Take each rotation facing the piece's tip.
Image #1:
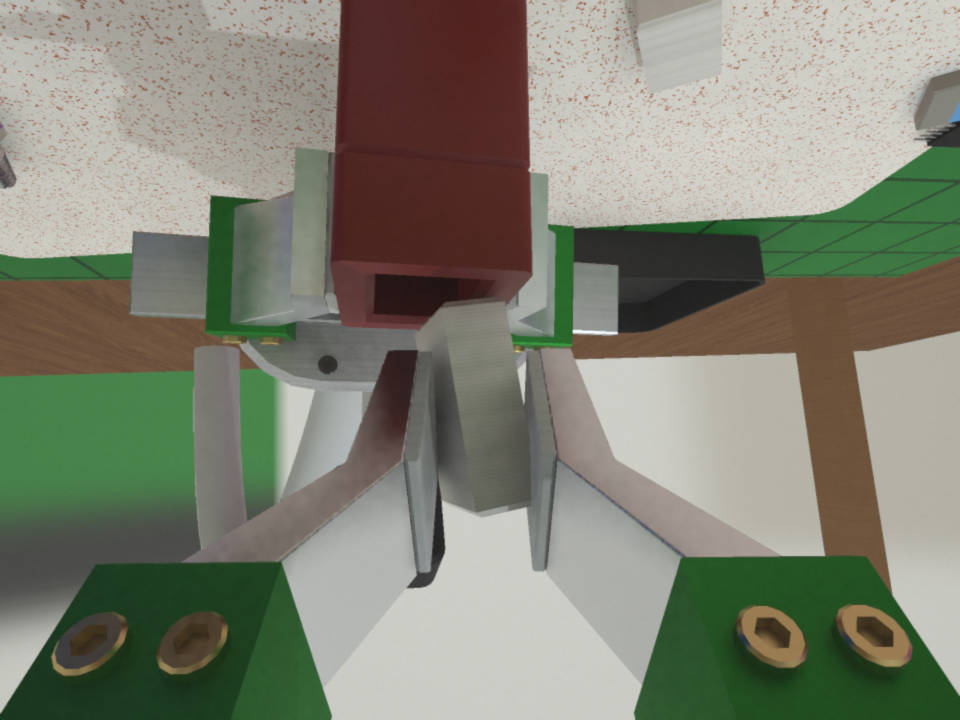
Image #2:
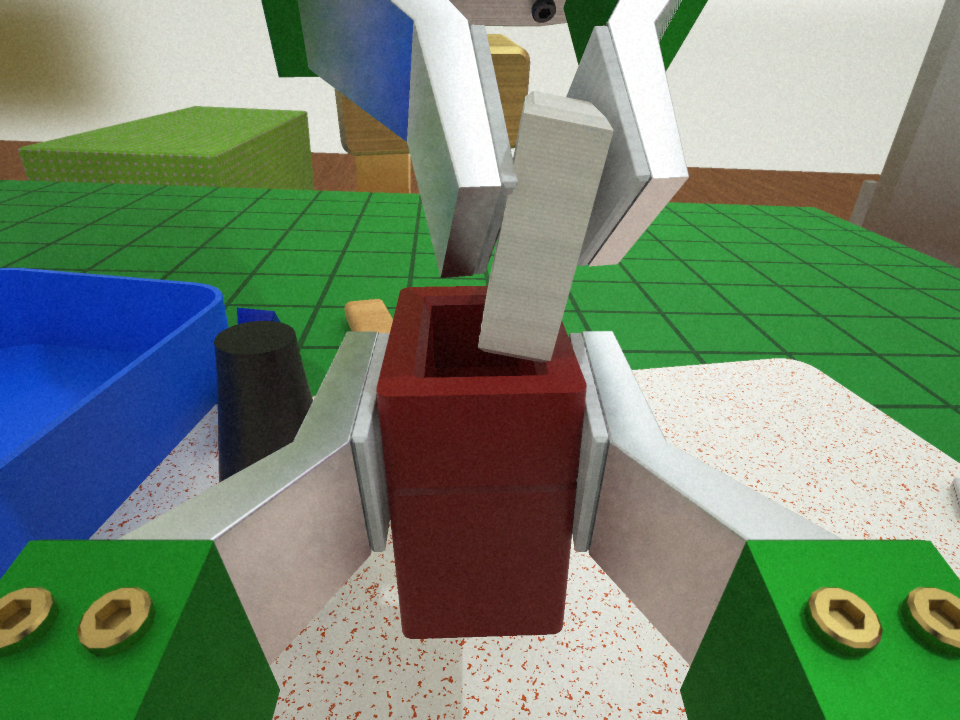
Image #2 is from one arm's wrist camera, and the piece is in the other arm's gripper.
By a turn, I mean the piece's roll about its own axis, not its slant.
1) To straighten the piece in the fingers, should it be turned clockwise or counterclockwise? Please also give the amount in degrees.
clockwise, 17°

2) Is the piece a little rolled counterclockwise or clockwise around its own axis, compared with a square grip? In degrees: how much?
counterclockwise, 17°
